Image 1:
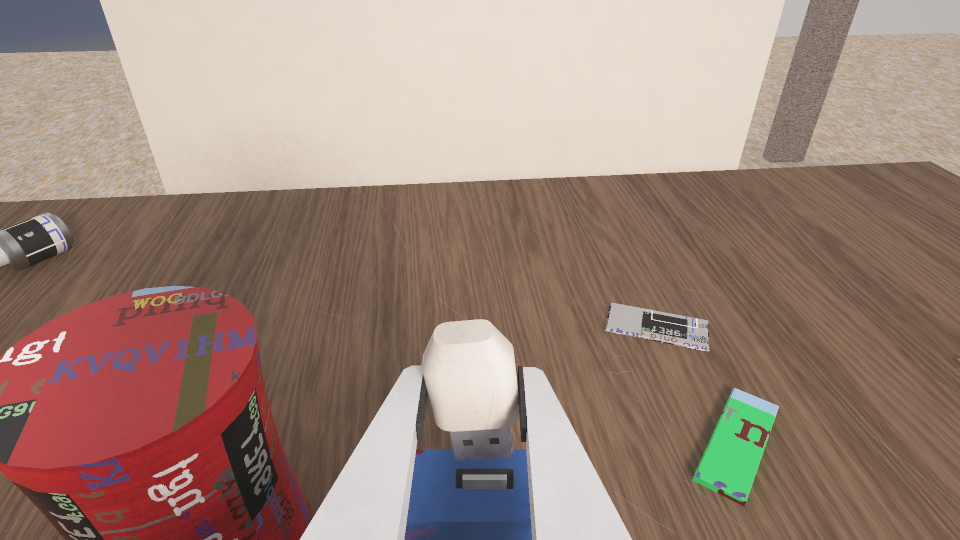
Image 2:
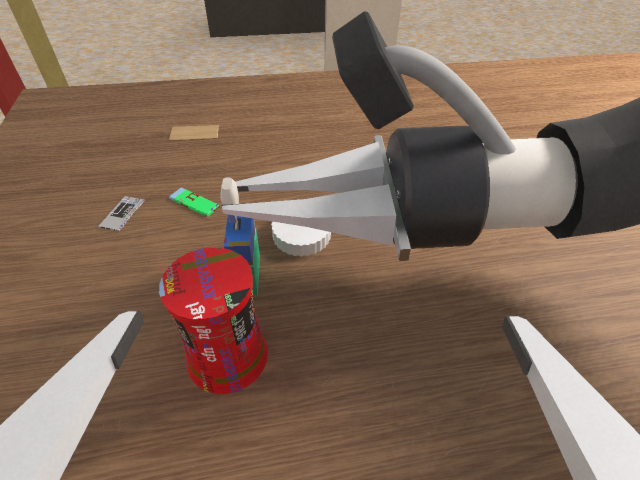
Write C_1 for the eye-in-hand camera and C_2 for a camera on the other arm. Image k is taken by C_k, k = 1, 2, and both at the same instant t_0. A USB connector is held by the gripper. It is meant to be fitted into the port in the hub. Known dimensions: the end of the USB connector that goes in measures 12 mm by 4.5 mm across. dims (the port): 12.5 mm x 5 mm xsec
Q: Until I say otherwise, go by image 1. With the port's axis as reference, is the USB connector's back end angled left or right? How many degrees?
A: Left, 7 deg
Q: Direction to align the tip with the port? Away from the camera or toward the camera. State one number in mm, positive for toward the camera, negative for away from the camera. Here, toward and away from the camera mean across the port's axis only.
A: 1.3
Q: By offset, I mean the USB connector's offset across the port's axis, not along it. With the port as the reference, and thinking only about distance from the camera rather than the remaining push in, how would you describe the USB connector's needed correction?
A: Closer to the camera
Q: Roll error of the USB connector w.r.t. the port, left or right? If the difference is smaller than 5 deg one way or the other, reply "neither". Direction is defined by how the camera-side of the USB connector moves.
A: neither
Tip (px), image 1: (484, 450)
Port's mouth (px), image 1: (484, 478)
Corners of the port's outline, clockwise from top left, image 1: (456, 468), (513, 468), (514, 488), (455, 488)
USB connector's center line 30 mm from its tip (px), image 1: (465, 343)
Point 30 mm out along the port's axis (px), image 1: (486, 377)
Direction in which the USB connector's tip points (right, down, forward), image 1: [0.12, 0.82, 0.57]
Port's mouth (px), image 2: (237, 224)
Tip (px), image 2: (233, 216)
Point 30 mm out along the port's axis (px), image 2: (231, 191)
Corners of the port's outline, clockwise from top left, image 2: (234, 218), (241, 217), (240, 230), (233, 230)
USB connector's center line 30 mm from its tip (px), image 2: (227, 186)
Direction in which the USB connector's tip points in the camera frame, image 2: [-0.04, 0.60, 0.80]
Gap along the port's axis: 7.6 mm
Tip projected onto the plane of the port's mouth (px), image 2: (235, 224)
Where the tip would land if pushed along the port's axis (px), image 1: (484, 473)
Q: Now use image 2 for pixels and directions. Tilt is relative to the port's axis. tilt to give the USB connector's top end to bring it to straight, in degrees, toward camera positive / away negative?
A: -7°
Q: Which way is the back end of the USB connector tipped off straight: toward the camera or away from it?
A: The back end is tipped toward the camera.
